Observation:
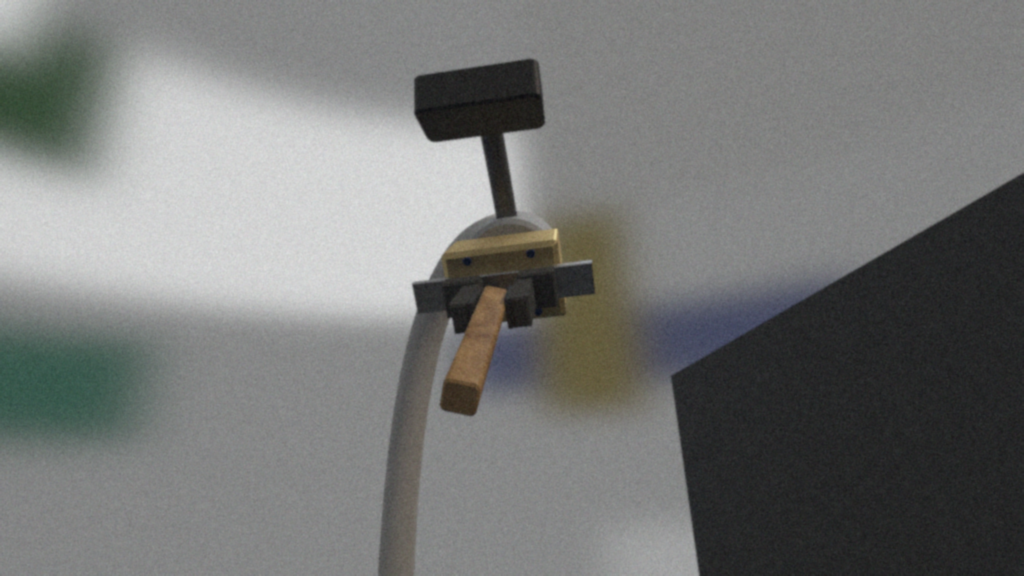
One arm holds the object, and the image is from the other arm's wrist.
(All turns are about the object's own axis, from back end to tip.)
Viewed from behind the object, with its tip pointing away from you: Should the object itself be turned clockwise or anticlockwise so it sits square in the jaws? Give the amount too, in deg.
18.9° clockwise
